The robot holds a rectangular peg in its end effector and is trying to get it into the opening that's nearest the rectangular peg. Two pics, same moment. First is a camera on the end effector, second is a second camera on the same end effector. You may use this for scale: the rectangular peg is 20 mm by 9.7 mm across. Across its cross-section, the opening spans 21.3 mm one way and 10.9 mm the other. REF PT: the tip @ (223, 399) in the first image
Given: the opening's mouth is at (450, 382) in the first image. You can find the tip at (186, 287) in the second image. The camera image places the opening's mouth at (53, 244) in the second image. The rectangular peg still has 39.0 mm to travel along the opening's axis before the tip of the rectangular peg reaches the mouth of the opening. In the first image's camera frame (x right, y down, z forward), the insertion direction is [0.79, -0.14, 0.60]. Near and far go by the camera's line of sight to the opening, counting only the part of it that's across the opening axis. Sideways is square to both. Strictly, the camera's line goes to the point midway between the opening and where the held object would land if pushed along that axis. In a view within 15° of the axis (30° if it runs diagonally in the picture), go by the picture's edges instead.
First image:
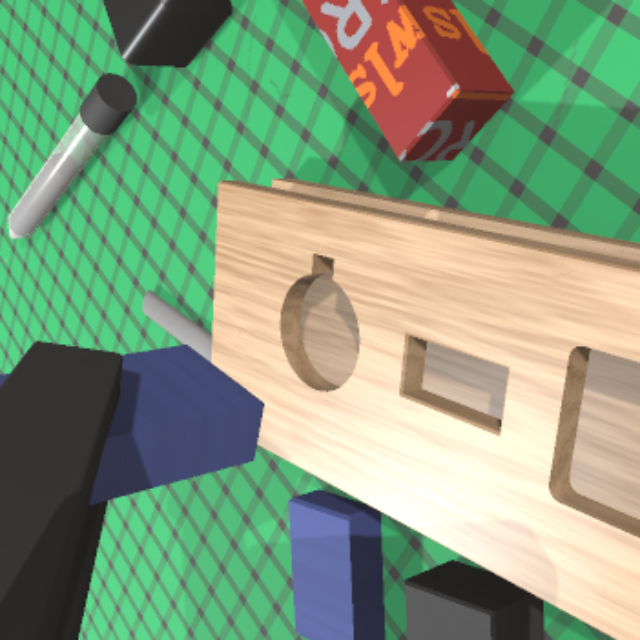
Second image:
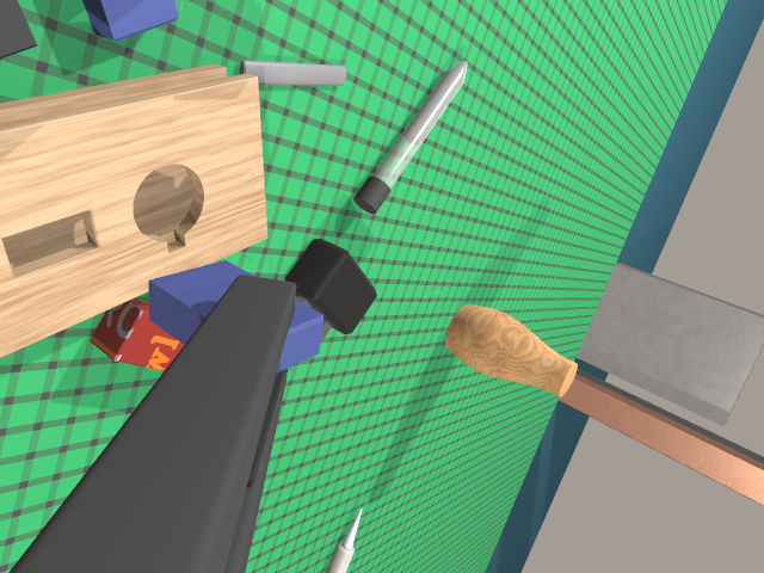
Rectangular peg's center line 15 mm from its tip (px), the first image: (138, 417)
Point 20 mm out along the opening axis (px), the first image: (365, 403)
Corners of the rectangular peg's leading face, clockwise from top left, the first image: (193, 350), (264, 404), (255, 452), (186, 395)
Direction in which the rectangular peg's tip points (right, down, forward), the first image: [0.79, -0.14, 0.60]
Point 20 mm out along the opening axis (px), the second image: (95, 273)
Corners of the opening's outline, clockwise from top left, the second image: (2, 239), (90, 211), (98, 248), (15, 279)
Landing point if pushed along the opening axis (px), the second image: (96, 231)
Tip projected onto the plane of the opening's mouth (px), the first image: (402, 361)

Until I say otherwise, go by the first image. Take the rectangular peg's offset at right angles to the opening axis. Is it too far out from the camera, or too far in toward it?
Too far out from the camera, 10 mm.

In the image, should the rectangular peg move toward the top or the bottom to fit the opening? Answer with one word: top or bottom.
bottom

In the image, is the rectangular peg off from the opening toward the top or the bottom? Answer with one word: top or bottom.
top

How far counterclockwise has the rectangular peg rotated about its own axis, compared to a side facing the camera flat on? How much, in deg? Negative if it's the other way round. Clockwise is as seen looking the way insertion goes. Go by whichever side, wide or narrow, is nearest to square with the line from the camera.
-34

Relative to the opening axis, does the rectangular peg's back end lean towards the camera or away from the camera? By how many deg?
0°

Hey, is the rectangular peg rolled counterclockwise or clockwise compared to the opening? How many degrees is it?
Clockwise, 10°

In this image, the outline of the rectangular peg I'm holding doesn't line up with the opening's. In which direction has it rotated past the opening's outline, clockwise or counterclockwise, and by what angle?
Clockwise, 10°.
